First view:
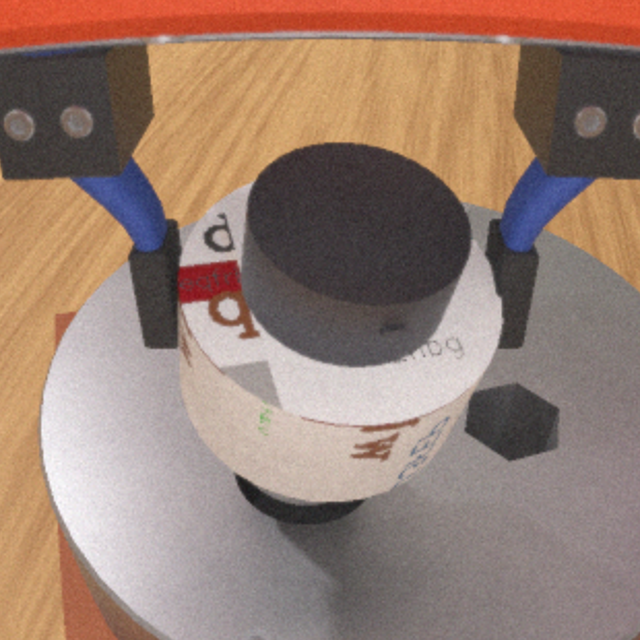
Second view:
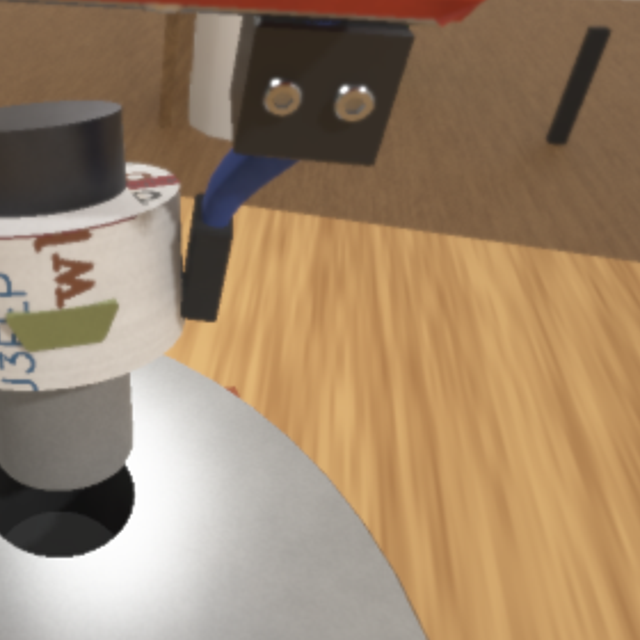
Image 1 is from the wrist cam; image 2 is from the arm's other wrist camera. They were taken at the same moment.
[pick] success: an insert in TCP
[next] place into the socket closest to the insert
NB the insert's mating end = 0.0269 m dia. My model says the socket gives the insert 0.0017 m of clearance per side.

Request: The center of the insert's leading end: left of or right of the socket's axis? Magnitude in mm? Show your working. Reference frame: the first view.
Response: Tip at [301, 445], socket at [305, 464]
Gap along the axis ≈ 9.4 mm
Pushed straight in, it lands at [301, 473]
Its miss has a component of 4.4 px left
Scale that way ≈ 4.78 px/mm
Offset = 4.4 / 4.78 = 0.9 mm
Answer: 0.9 mm left
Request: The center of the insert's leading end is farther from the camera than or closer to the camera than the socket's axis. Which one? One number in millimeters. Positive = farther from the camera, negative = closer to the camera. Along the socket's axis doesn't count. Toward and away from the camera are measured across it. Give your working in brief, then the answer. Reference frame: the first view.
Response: The first view: tip at [301, 445], socket at [305, 464]
The second view: tip at [64, 446], socket at [58, 488]
Let g be the gap along the axis, d the offset away from the first view's camera, and s the offset to the right in the first view
s ≈ -0.9 mm
In the first view it looks 3.8 mm out along the axis: 0.61 g + 0.79 d = 3.8
In the second view it looks 7.6 mm out along the axis: 0.63 g - 0.76 d + 0.14 s = 7.6
Solving: g = 9.4 mm, d = -2.4 mm
Answer: -2.4
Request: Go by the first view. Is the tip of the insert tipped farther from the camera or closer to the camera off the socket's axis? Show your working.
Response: If it were straight, the insert would be seen about 39° from end-on
It's seen about 28° from end-on
Its back end leans 39 - 28 = 11° closer to the camera, so its tip points farther from the camera
Answer: farther
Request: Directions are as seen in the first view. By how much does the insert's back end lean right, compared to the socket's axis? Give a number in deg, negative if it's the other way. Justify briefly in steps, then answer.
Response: Tip at [301, 445]
50 mm back along its center line: [343, 284]
If it were straight, that would be at [304, 237]
The difference has a component of 38.9 px right
At about 6.72 px/mm, that's 38.9 / 6.72 = 5.8 mm
Its back end leans asin(5.8 / 50) = 7° that way, so its tip points left
Answer: 7
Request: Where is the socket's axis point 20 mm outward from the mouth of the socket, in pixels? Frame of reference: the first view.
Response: [307, 401]
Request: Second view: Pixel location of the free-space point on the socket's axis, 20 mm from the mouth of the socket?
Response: [57, 415]
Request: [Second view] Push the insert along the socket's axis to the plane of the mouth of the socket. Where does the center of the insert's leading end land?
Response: [65, 479]
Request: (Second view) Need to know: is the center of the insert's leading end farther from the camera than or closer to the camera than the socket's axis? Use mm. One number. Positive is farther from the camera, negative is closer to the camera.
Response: 2.2
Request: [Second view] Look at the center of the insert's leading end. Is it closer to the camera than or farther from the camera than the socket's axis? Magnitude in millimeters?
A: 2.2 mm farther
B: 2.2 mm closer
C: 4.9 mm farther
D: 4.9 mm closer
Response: A
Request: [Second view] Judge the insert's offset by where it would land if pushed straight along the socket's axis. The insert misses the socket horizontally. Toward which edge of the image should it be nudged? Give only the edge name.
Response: left
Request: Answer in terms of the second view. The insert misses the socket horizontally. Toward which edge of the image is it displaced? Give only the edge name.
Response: right
